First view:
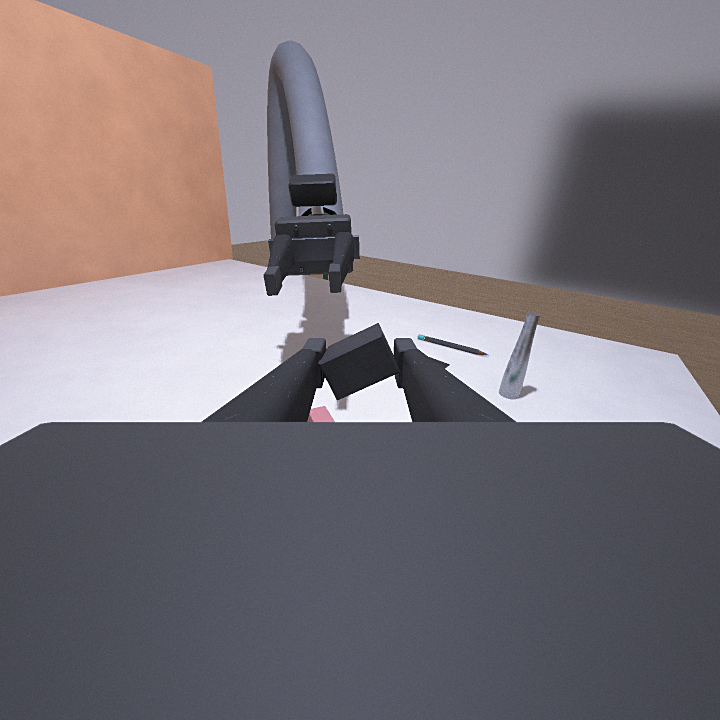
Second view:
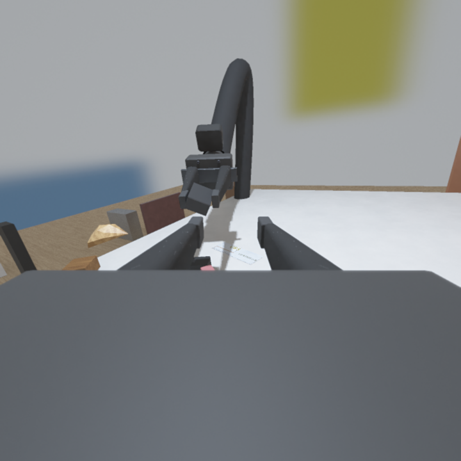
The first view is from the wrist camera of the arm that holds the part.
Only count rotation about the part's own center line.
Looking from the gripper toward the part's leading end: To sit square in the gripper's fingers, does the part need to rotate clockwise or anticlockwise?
clockwise
